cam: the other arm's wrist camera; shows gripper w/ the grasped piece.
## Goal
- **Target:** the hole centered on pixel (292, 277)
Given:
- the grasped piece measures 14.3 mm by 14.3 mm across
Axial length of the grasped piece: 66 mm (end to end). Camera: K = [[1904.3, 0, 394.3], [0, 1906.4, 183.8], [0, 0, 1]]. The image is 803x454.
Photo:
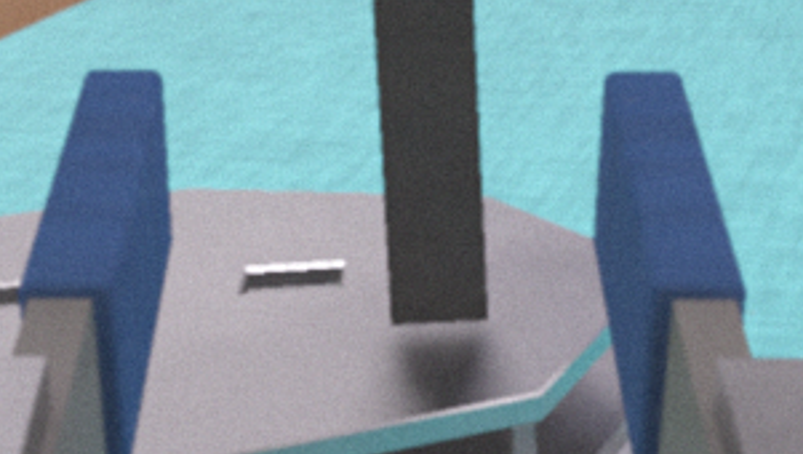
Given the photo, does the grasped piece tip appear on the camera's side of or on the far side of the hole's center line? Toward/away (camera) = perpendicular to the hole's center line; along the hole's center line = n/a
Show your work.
Tip at [438, 308], hole at [292, 277]
Gap along the axis ≈ 3.1 mm
Pushed straight in, it lands at [439, 328]
Its miss has a component of 60.5 px towards the camera
Scale that way ≈ 1.69 px/mm
Offset = 60.5 / 1.69 = 35.8 mm
Answer: camera's side

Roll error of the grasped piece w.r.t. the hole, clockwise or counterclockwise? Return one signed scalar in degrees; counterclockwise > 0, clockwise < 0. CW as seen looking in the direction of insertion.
-1

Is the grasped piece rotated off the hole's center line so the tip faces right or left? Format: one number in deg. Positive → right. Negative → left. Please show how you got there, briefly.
Tip at [438, 308]
30 mm back along its center line: [428, 111]
If it were straight, that would be at [426, 110]
The difference has a component of 1.4 px right
At about 6.84 px/mm, that's 1.4 / 6.84 = 0.2 mm
Its back end leans asin(0.2 / 30) = 0° that way
Answer: 0

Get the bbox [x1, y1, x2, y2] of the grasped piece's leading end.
[390, 291, 488, 325]

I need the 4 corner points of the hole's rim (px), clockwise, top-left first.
[247, 268], [341, 262], [339, 287], [240, 293]

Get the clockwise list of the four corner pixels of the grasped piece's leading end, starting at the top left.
[390, 296], [484, 291], [488, 320], [390, 325]

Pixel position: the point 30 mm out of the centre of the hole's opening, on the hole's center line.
[278, 101]

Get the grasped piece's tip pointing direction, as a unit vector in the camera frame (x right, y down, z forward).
[0.05, 0.97, 0.24]

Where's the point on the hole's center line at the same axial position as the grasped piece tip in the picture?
[290, 259]
